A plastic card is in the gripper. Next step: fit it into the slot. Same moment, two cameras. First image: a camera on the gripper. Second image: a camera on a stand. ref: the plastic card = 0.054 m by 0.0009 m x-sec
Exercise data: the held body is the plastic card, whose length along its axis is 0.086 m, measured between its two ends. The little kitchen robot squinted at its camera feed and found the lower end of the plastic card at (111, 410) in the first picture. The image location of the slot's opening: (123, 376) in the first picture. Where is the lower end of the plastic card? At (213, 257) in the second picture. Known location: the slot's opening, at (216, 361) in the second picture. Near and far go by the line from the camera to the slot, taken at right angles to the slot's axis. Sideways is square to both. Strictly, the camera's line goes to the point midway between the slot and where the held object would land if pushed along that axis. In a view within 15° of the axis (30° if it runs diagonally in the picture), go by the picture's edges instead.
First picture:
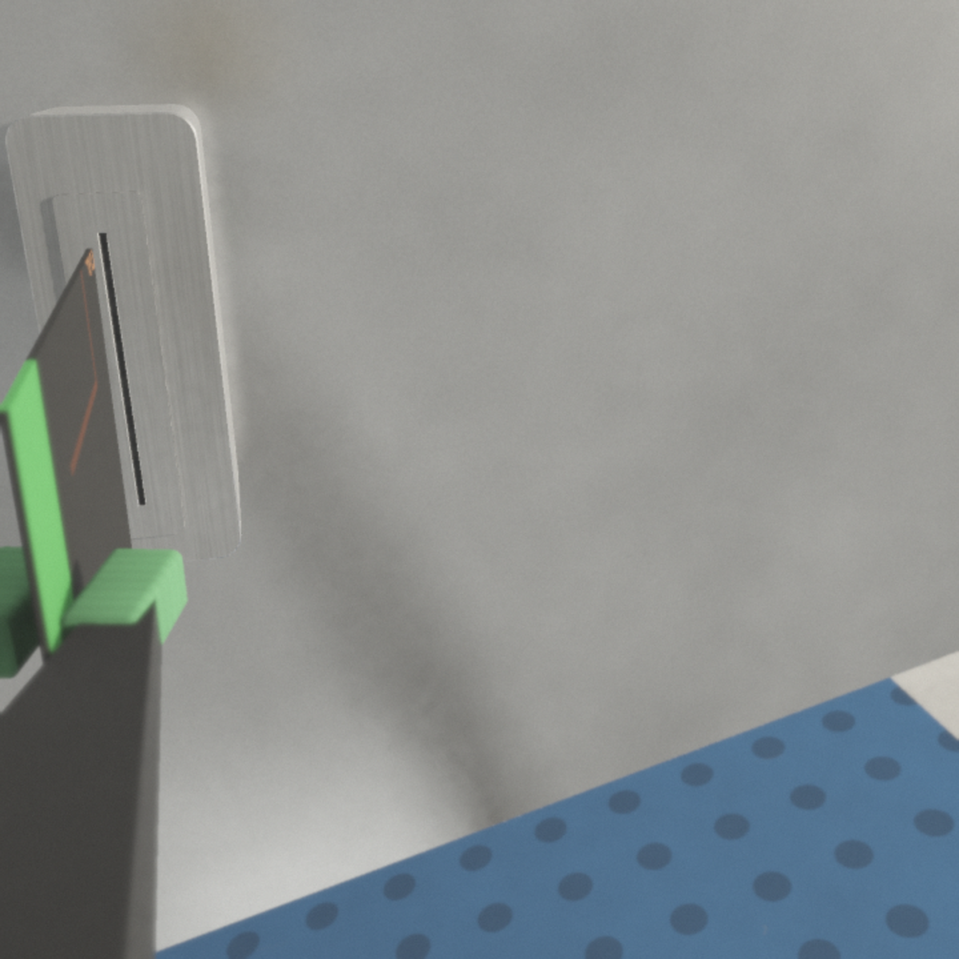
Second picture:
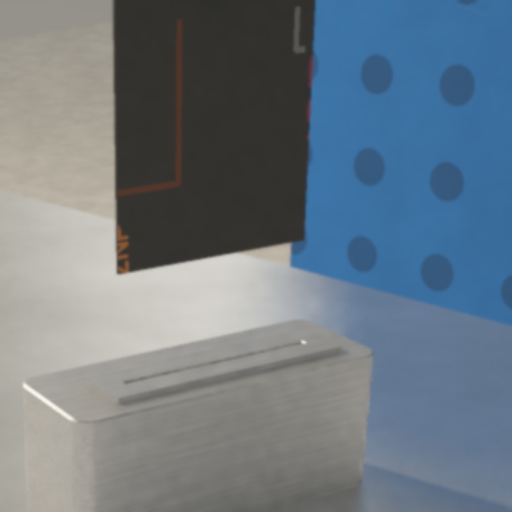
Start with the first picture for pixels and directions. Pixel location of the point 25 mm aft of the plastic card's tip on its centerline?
(99, 461)
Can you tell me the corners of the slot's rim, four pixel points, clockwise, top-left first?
(99, 238), (106, 238), (145, 500), (138, 501)
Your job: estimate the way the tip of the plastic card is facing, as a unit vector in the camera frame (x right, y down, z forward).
[-0.25, -0.36, 0.90]
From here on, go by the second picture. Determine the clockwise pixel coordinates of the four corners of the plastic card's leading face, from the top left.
(121, 273), (297, 240), (299, 241), (123, 274)
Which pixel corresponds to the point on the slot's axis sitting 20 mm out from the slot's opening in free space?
(219, 286)
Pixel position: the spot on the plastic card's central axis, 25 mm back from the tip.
(214, 154)
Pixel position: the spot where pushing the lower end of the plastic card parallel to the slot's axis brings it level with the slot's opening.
(209, 362)
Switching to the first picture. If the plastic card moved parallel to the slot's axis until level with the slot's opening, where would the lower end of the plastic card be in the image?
(124, 366)
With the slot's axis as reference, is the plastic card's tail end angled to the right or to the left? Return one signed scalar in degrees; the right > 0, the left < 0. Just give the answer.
1
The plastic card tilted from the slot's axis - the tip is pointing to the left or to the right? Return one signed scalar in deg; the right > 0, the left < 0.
-1
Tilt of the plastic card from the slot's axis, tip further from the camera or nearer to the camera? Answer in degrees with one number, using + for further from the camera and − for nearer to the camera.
1
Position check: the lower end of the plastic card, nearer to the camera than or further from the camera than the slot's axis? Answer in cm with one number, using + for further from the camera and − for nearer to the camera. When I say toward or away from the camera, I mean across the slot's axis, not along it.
-0.2
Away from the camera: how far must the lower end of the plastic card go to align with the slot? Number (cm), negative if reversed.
0.2
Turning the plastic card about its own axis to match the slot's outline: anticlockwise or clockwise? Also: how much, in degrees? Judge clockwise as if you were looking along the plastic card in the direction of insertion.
anticlockwise, 1°
